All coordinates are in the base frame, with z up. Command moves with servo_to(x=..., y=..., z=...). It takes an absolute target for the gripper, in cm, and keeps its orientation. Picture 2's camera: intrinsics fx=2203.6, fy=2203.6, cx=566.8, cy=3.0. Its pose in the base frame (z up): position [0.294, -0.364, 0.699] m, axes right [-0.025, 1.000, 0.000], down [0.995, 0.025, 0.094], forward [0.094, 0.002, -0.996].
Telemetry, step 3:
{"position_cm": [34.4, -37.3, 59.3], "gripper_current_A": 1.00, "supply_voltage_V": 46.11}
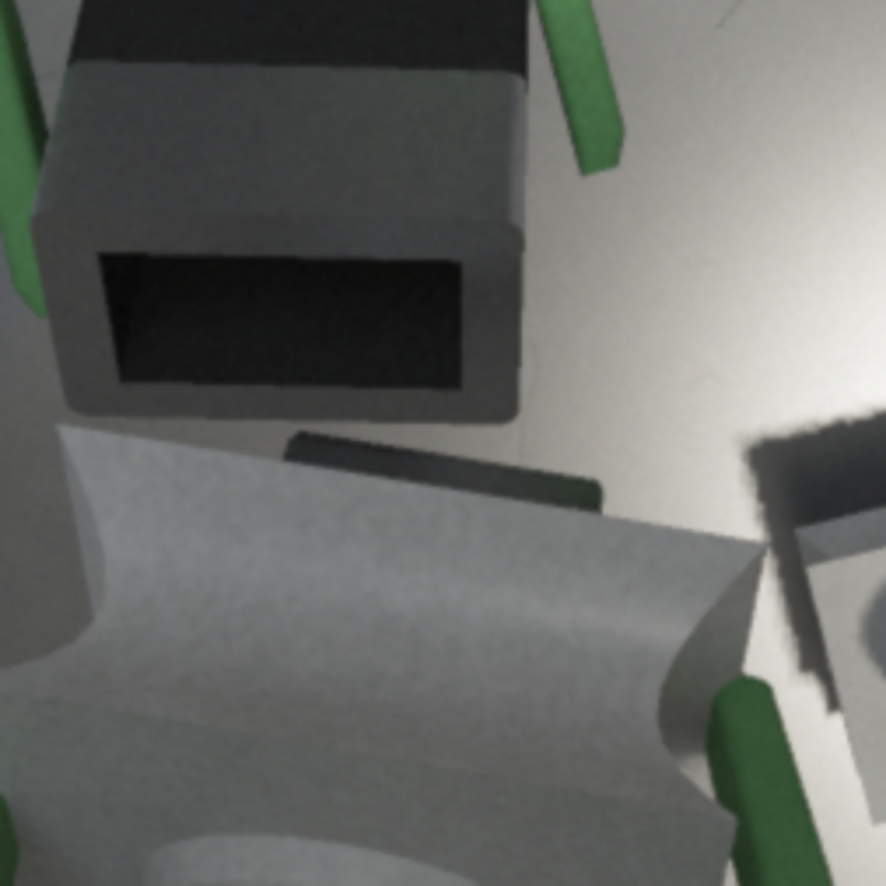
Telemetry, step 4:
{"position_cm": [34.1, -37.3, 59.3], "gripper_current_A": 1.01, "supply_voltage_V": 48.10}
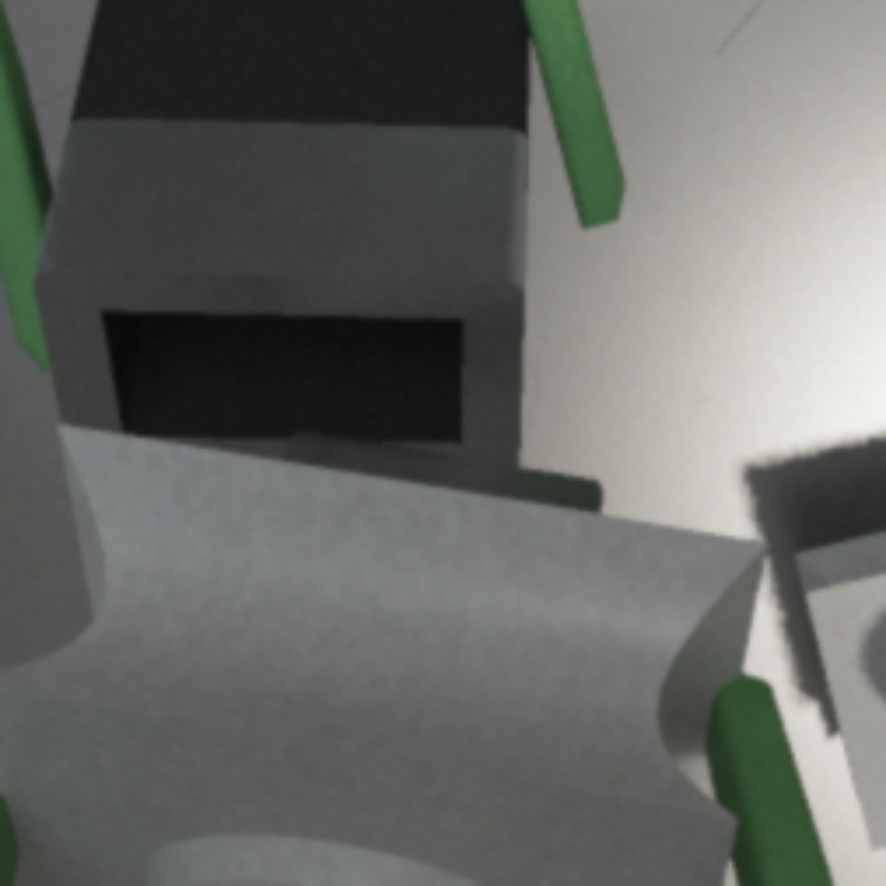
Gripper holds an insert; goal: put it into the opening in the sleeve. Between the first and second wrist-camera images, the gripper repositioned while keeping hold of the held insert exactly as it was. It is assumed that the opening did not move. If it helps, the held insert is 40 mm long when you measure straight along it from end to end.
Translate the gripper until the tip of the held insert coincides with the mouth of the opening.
servo_to(x=33.5, y=-38.2, z=59.1)
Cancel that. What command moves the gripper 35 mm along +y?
servo_to(x=34.1, y=-33.8, z=59.3)
